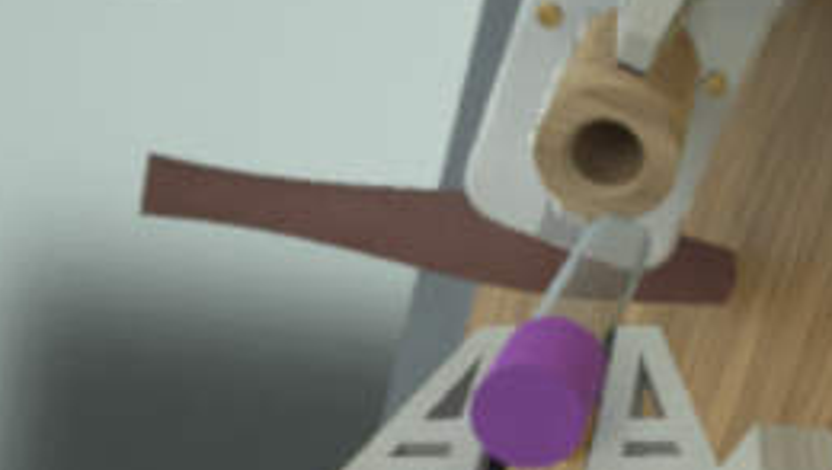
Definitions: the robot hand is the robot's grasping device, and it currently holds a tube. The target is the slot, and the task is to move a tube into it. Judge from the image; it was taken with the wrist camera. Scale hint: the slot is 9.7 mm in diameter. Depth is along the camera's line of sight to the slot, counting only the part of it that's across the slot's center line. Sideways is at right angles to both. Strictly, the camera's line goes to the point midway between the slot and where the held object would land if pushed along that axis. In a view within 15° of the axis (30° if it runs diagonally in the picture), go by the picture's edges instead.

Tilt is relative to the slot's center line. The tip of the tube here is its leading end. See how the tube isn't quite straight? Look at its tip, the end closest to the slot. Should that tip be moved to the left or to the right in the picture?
Left
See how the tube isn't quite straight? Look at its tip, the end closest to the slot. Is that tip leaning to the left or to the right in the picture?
Right
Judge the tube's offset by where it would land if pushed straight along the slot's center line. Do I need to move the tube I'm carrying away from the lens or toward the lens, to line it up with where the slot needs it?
I need to move it toward the lens.
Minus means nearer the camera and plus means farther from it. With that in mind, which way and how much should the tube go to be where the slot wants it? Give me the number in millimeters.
-10.6 mm
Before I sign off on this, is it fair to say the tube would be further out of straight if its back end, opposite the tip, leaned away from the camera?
No
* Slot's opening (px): (606, 157)
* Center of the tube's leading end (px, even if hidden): (618, 242)
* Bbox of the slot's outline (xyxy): [569, 122, 643, 190]
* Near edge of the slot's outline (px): (616, 124)
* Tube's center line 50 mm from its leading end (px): (540, 392)
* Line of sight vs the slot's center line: 25°
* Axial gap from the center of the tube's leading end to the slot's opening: 2.1 mm
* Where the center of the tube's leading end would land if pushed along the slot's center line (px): (620, 236)
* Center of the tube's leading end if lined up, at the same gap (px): (604, 163)
